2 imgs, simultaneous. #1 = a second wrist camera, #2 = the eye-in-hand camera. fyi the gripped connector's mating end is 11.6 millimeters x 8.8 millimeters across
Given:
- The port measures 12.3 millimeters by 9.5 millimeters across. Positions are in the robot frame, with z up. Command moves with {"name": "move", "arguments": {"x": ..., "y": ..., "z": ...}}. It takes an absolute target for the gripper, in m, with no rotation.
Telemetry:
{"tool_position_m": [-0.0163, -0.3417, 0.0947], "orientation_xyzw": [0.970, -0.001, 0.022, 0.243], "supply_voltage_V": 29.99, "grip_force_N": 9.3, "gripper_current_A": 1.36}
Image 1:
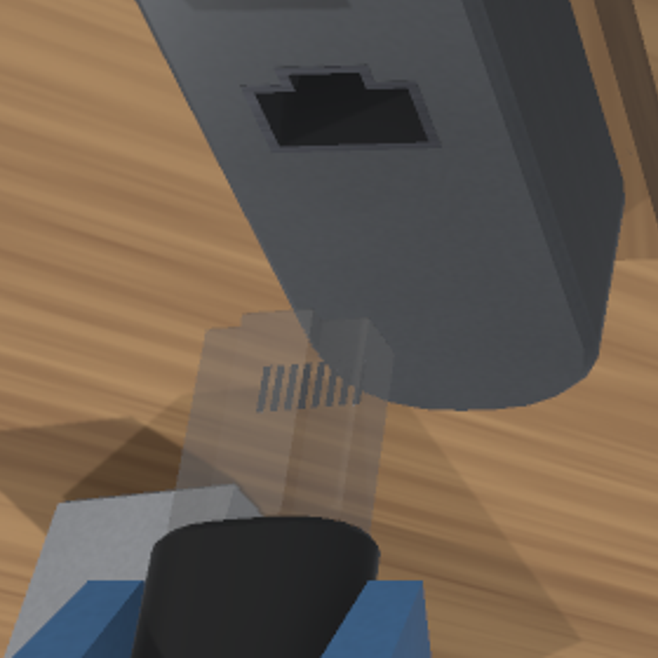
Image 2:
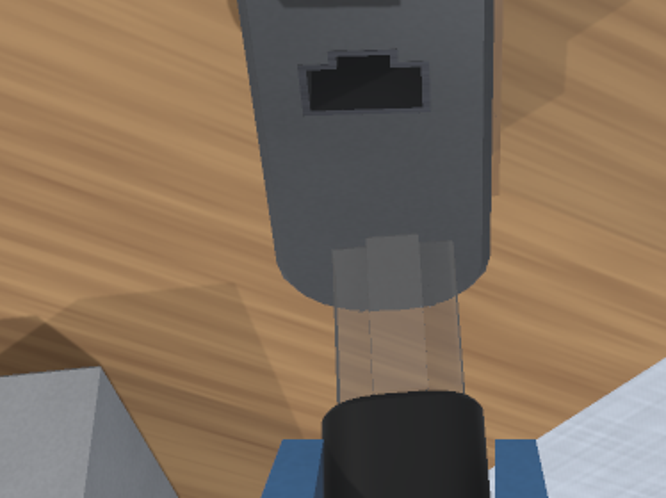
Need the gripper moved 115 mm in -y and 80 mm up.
{"name": "move", "arguments": {"x": -0.0163, "y": -0.4567, "z": 0.1747}}

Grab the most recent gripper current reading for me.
1.36 A

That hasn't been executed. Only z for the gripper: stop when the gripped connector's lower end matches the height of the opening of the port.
{"name": "move", "arguments": {"x": -0.0163, "y": -0.3417, "z": 0.0720}}
